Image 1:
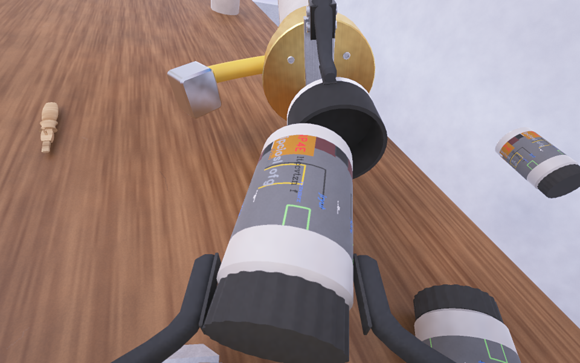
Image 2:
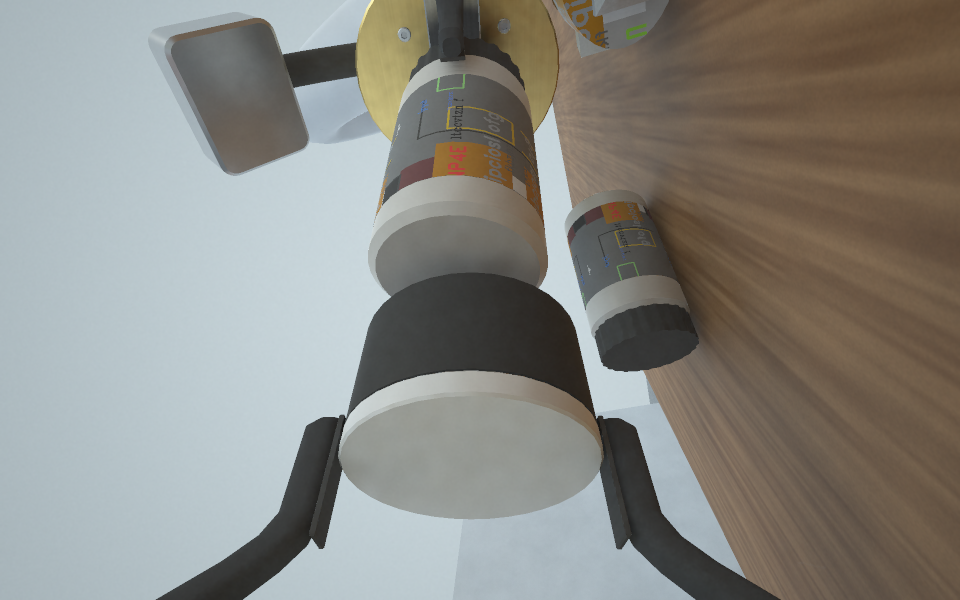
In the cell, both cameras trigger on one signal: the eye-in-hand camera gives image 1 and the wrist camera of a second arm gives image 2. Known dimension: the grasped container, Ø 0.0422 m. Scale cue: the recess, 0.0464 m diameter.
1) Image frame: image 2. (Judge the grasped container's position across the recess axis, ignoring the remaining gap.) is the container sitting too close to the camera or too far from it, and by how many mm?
too close to the camera, 15.8 mm
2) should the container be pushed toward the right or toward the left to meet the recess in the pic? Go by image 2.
toward the right
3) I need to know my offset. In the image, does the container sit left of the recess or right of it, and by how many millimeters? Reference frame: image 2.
Left of it, 3.8 mm
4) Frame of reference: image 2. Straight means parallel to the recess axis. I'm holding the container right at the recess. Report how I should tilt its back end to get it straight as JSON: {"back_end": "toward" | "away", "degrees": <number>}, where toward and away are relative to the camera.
{"back_end": "away", "degrees": 10}
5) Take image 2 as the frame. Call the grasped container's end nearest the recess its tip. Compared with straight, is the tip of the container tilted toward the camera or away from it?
The tip is tilted 10° away from the camera.
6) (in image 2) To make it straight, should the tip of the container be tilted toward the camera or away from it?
The tip should be tilted 10° toward the camera.
